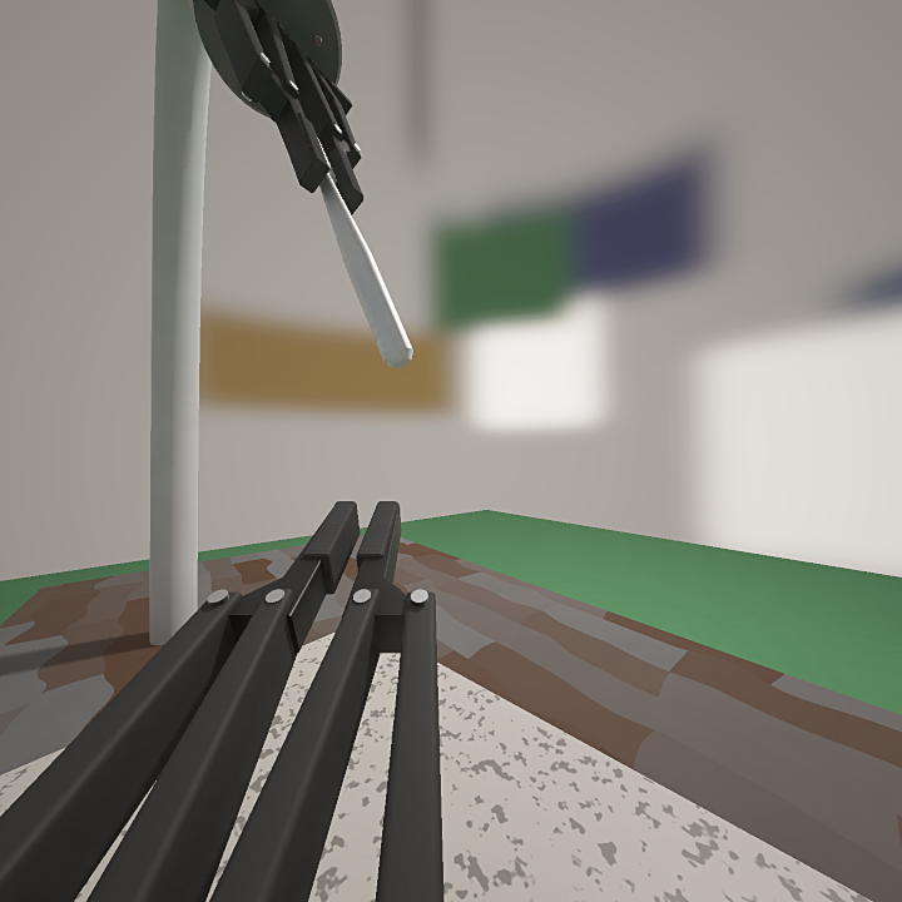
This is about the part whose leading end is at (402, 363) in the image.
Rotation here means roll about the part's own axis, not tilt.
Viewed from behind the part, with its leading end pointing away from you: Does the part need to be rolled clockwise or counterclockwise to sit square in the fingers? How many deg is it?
19.2° clockwise
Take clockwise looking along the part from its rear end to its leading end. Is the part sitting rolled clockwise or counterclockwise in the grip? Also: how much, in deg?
19.2° counterclockwise
